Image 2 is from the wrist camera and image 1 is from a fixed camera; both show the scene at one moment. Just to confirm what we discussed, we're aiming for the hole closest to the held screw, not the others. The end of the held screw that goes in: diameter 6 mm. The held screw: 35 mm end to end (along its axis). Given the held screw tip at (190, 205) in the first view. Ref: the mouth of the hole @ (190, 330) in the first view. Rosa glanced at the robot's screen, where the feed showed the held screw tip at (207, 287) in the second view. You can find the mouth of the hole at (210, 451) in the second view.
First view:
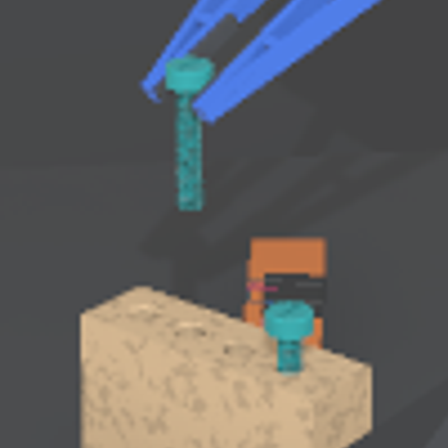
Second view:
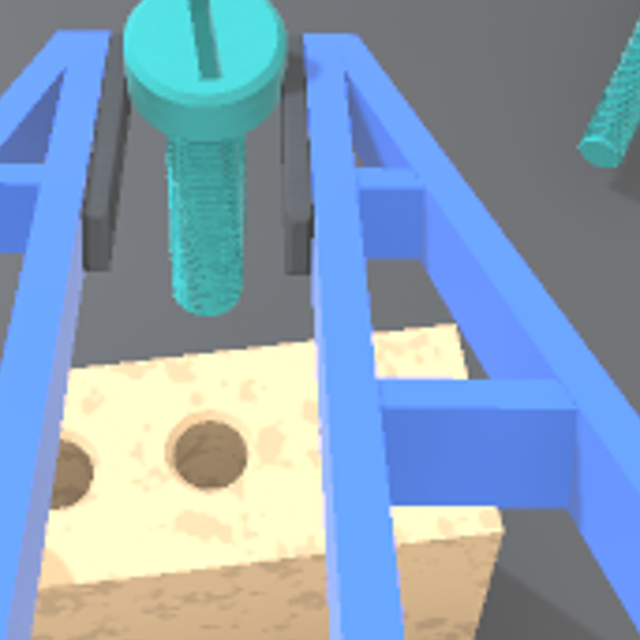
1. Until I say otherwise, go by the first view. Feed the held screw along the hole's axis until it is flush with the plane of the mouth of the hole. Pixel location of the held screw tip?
(191, 329)
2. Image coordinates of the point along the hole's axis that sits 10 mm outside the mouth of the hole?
(190, 292)
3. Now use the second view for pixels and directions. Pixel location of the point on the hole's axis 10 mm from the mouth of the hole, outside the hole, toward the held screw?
(209, 405)
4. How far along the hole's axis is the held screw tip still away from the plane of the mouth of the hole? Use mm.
32.4 mm
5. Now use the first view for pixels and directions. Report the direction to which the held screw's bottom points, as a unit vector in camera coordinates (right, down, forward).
[0.01, 0.94, 0.34]
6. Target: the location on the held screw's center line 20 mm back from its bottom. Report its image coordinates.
(189, 126)
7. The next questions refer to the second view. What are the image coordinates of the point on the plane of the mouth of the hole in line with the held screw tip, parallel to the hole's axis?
(210, 453)
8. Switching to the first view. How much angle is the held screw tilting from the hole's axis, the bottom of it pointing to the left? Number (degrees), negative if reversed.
0
